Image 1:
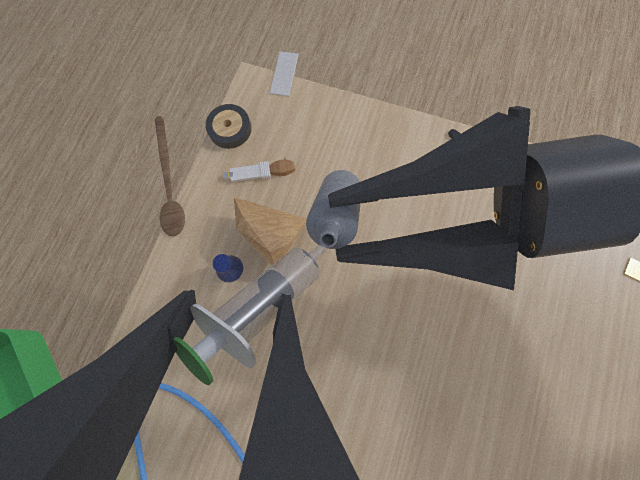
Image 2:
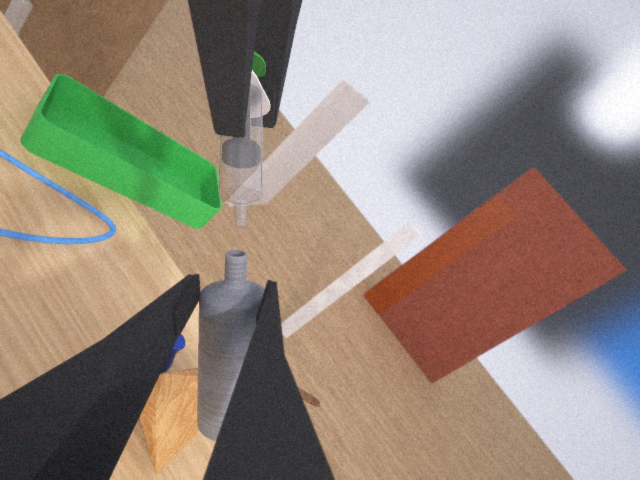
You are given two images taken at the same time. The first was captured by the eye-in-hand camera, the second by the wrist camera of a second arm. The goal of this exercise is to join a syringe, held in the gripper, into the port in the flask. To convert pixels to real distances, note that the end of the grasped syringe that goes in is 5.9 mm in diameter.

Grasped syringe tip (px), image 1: [322, 248]
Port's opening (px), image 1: [327, 240]
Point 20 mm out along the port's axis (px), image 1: [323, 257]
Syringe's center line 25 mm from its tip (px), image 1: [289, 276]
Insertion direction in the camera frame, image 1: [0.13, -0.42, 0.90]
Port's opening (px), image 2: [236, 253]
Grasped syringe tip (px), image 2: [240, 227]
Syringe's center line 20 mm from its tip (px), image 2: [240, 183]
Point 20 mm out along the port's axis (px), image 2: [238, 208]
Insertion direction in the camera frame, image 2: [-0.11, 0.95, 0.29]
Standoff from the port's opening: 11.6 mm
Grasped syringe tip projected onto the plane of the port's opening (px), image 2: [239, 252]
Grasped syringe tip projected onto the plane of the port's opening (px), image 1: [325, 238]
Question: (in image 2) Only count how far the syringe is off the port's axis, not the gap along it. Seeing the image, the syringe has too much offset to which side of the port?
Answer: The right
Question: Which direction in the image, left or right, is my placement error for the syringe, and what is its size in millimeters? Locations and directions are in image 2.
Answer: Right, 1.1 mm
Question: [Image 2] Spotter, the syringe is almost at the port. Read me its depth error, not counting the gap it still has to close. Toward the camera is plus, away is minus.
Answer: -0.9 mm
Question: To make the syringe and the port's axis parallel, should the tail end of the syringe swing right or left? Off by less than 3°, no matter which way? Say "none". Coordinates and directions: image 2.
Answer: none
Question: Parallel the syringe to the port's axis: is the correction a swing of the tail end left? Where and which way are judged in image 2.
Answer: No
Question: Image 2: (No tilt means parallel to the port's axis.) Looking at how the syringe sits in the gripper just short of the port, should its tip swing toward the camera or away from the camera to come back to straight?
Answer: Its tip should swing 34.4° away from the camera.
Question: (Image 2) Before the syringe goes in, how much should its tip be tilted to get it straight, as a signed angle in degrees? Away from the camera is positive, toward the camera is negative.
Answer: +34.4°
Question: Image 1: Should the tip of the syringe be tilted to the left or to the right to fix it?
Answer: The tip should be tilted to the left.
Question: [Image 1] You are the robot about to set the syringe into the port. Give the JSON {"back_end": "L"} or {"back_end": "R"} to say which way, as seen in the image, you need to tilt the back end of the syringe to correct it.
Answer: {"back_end": "R"}
